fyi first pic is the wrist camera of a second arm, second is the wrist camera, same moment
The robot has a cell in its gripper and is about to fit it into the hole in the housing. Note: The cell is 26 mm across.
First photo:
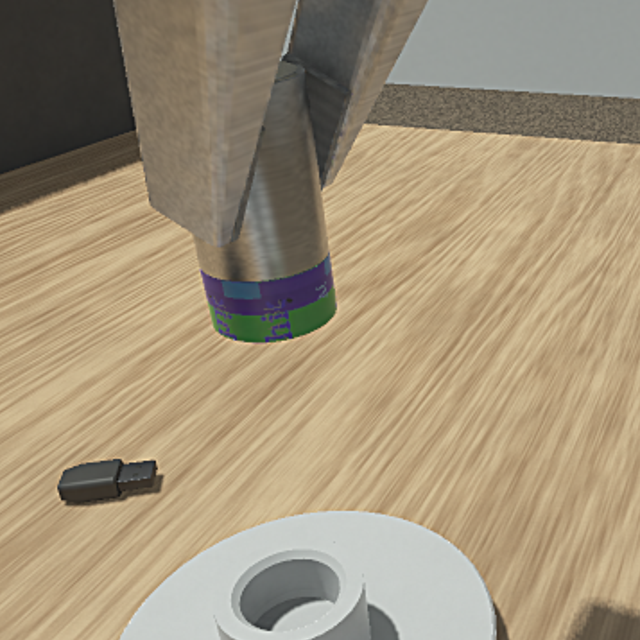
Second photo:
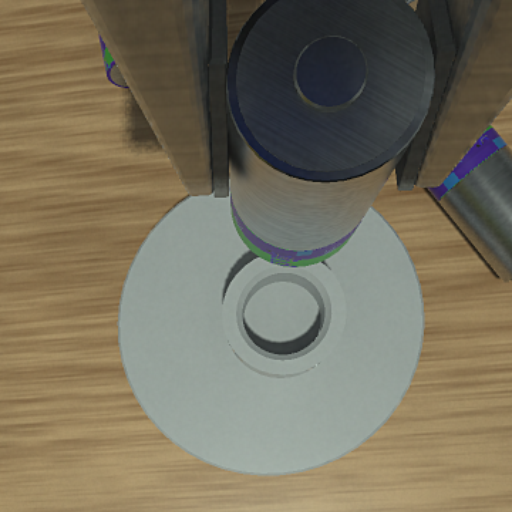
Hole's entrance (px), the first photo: (289, 588)
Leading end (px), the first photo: (275, 314)
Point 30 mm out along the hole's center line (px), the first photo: (273, 500)
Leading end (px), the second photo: (296, 201)
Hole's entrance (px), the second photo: (283, 313)
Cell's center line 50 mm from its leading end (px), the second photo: (329, 76)
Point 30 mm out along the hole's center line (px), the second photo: (287, 296)
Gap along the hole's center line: 83.2 mm
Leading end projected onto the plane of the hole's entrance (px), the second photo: (282, 282)
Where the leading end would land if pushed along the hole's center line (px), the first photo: (321, 596)
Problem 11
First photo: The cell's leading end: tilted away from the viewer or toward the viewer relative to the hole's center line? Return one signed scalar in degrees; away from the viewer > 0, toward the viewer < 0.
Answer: 1
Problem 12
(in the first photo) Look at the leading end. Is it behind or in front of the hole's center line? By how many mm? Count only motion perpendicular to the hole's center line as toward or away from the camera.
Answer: In front, 5.9 mm
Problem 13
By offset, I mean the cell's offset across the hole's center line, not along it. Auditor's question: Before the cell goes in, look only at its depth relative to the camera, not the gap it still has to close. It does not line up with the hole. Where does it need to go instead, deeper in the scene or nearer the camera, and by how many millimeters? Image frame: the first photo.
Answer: Deeper in the scene, 5.9 mm
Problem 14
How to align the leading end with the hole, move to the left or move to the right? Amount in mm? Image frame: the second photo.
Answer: Right, 0.5 mm
